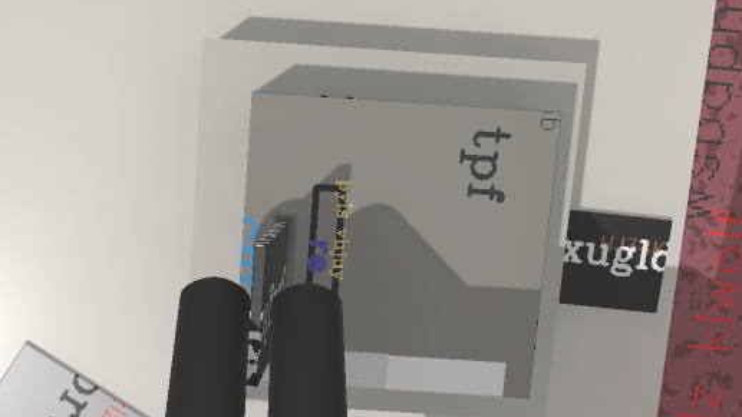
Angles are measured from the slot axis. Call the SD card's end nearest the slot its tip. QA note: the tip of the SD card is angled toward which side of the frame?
Right
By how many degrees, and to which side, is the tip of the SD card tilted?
9° to the right
